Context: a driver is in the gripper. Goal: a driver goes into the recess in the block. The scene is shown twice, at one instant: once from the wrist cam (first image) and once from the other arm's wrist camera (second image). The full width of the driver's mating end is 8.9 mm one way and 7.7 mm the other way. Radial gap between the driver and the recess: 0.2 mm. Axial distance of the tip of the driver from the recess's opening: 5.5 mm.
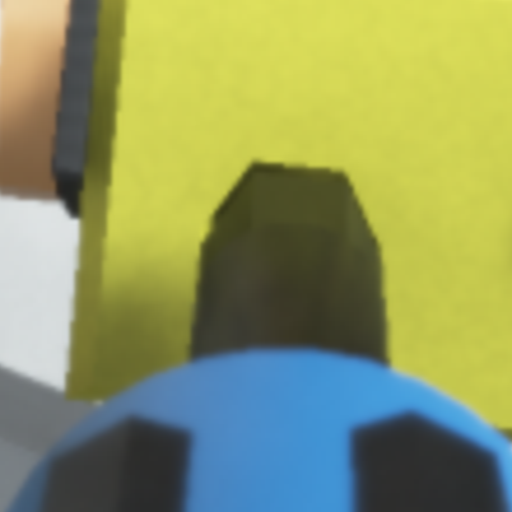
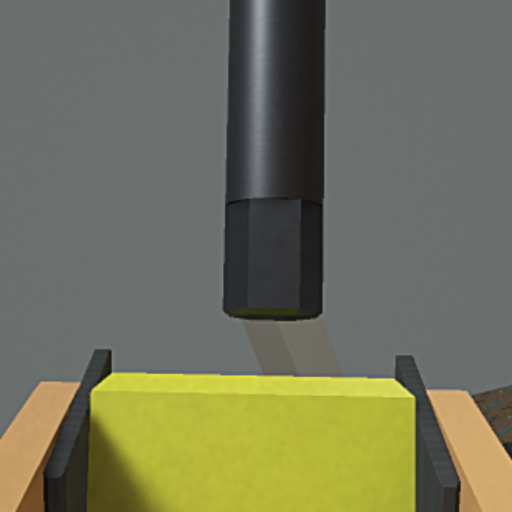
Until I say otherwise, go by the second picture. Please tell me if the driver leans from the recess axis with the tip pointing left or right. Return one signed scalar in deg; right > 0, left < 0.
0
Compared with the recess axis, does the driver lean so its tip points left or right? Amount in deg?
0°
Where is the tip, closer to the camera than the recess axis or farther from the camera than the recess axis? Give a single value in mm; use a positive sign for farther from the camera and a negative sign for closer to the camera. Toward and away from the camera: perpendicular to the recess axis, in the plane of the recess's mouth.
-1
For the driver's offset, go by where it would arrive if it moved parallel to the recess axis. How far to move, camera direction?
1 mm away from the camera.
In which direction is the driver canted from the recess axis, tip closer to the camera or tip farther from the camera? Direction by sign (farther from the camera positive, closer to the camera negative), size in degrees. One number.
0
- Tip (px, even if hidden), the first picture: [291, 249]
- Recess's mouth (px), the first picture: [290, 241]
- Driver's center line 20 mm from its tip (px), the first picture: [288, 388]
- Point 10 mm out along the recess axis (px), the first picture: [288, 304]
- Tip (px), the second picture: [272, 317]
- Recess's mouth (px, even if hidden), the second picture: [271, 381]
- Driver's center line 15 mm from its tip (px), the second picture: [275, 152]
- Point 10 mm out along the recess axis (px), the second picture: [272, 269]
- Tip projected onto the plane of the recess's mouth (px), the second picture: [271, 380]
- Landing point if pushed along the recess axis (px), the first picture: [292, 215]
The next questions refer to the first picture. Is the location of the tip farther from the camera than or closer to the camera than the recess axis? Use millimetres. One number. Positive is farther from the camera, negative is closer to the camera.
-1
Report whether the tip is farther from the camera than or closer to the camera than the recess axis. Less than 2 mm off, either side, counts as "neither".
neither
